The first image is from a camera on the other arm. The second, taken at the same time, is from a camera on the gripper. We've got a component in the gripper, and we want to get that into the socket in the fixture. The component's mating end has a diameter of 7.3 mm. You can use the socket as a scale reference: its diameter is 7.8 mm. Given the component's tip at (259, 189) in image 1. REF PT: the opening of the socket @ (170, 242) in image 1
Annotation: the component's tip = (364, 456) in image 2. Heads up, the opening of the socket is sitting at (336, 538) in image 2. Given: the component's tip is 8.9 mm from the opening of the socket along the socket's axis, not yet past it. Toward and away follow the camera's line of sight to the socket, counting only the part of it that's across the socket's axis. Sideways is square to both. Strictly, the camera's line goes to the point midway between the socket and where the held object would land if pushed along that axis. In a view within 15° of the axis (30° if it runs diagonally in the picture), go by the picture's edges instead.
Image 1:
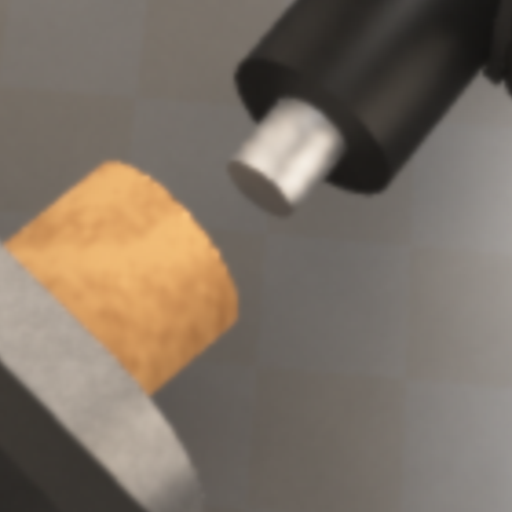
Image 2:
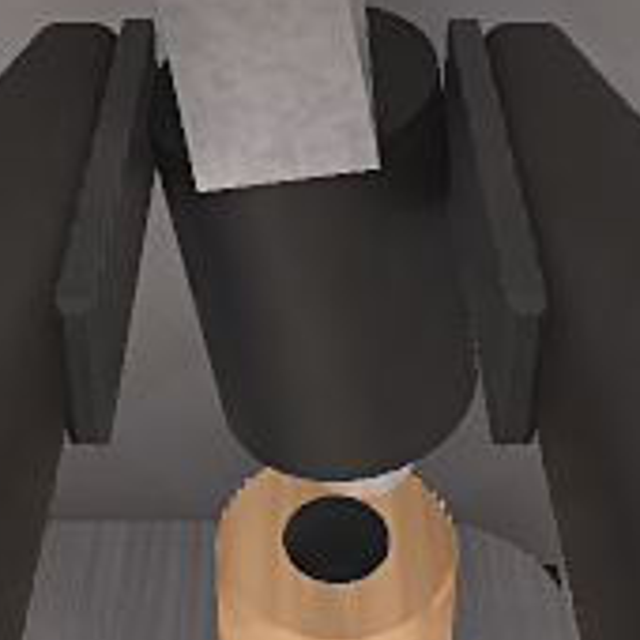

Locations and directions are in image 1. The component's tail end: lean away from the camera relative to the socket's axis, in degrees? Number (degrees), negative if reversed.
1
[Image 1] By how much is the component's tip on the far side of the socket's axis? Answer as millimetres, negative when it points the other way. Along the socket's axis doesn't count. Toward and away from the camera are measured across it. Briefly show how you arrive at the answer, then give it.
Image 1: tip at (259, 189), socket at (170, 242)
Image 2: tip at (364, 456), socket at (336, 538)
Let g be the gap along the axis, d the offset away from image 1's camera, and s the offset downward in image 1
s ≈ 1.4 mm
In image 1 it looks 8.8 mm out along the axis: 0.95 g - 0.32 d = 8.8
In image 2 it looks 5.3 mm out along the axis: 0.64 g + 0.71 d + 0.28 s = 5.3
Solving: g = 8.9 mm, d = -1.1 mm
=> -1.1
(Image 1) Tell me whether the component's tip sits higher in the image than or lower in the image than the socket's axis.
lower
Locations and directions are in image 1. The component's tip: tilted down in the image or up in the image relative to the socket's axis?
down
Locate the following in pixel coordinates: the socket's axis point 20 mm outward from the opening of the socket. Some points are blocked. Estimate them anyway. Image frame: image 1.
(334, 104)
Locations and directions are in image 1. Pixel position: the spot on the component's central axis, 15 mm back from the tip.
(360, 69)
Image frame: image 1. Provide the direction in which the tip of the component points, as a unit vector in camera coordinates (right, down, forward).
[-0.60, 0.69, -0.40]
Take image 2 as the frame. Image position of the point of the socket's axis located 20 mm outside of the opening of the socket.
(340, 325)
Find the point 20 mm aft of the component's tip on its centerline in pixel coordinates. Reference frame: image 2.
(319, 232)
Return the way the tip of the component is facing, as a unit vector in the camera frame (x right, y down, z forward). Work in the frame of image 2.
[0.16, 0.84, 0.51]
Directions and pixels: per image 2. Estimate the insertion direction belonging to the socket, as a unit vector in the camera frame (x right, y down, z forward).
[0.00, 0.87, 0.49]
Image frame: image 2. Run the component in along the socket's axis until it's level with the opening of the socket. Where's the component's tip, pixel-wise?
(361, 545)
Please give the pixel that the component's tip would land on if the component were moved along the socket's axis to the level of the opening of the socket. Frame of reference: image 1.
(184, 252)
